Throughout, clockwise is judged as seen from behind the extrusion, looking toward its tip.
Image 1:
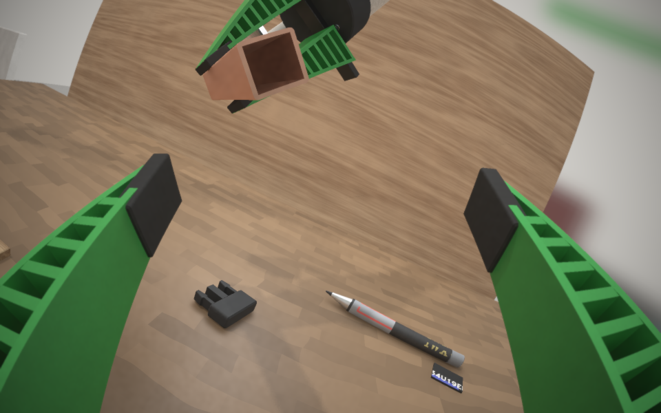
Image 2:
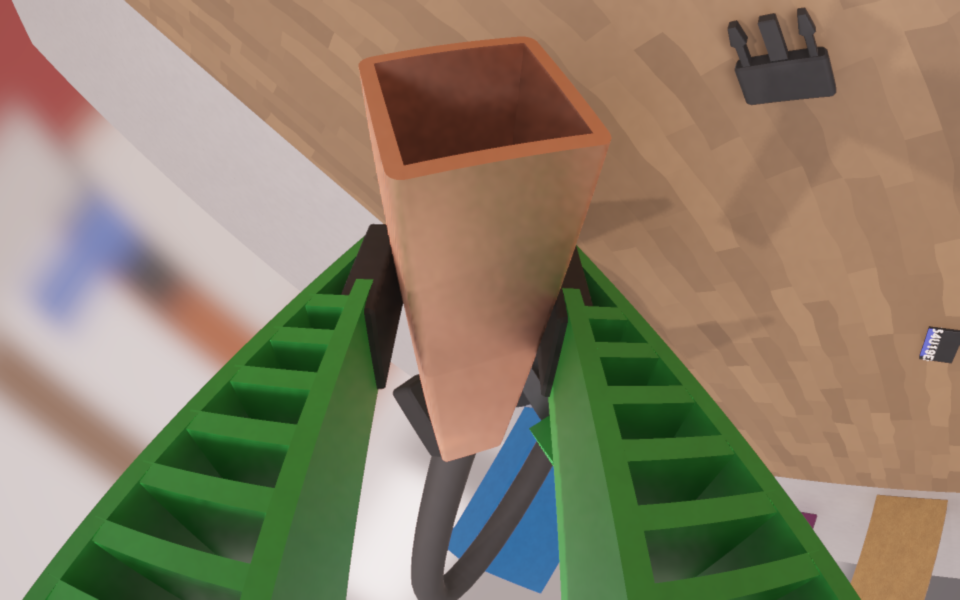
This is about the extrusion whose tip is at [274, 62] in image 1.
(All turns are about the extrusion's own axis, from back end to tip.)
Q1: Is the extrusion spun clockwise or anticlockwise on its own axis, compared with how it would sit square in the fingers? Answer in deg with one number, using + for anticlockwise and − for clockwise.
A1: +19
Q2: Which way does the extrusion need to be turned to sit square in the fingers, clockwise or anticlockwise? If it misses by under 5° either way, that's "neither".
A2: Clockwise
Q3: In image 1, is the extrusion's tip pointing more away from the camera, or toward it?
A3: Toward
